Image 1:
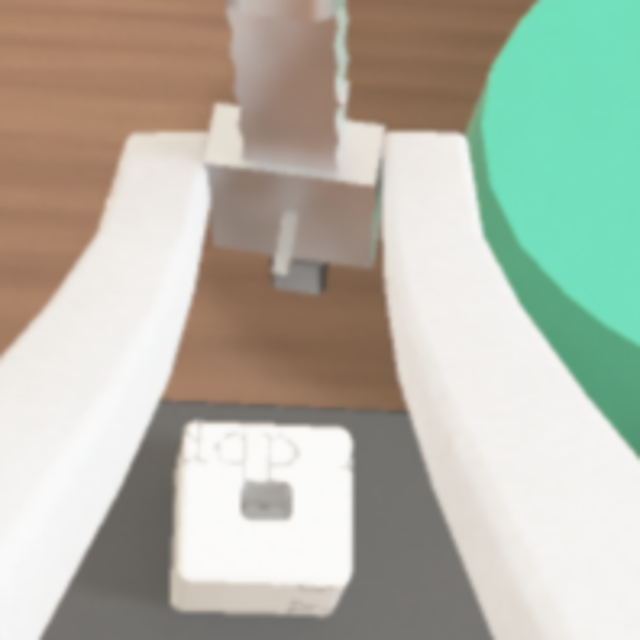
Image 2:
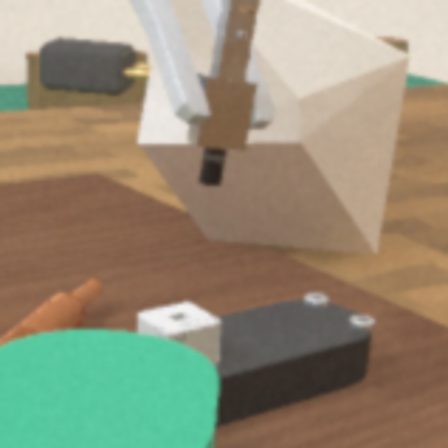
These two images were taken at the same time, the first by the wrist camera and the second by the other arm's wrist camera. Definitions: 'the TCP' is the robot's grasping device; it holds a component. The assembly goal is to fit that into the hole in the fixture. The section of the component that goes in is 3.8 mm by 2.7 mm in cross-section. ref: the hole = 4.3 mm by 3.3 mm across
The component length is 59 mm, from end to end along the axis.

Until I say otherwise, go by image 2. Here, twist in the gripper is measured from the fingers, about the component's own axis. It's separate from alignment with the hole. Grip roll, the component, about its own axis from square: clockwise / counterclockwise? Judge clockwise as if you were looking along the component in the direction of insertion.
Clockwise
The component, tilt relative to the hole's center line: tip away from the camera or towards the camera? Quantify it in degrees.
Towards, 4°
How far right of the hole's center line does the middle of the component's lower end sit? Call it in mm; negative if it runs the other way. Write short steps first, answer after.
Tip at (209, 184), hole at (179, 316)
Gap along the axis ≈ 28.9 mm
Pushed straight in, it lands at (202, 327)
Its miss has a component of 23.4 px right
Scale that way ≈ 4.94 px/mm
Offset = 23.4 / 4.94 = 4.7 mm
Answer: 4.7
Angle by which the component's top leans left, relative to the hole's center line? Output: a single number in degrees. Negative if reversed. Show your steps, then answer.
Tip at (209, 184)
30 mm back along its center line: (238, 15)
If it were straight, that would be at (218, 12)
The difference has a component of 20.8 px right
At about 5.73 px/mm, that's 20.8 / 5.73 = 3.6 mm
Its top leans asin(3.6 / 30) = 7° that way, so its tip points left
Answer: -7
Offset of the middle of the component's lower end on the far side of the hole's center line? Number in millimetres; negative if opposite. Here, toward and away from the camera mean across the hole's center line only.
-5.1
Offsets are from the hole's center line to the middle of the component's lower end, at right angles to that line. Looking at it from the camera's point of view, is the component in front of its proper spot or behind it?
front
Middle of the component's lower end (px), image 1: (300, 273)
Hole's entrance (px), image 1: (266, 500)
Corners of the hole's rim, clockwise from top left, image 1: (239, 478), (294, 480), (293, 523), (238, 520)
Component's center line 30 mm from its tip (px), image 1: (290, 56)
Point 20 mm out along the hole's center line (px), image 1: (295, 416)
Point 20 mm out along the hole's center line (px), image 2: (183, 221)
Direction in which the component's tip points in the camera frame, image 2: [-0.19, 0.90, 0.39]
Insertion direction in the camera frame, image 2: [-0.07, 0.88, 0.46]
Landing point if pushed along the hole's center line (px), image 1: (258, 413)
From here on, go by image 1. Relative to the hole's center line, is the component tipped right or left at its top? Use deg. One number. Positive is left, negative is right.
8
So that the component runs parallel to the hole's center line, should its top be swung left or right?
Right
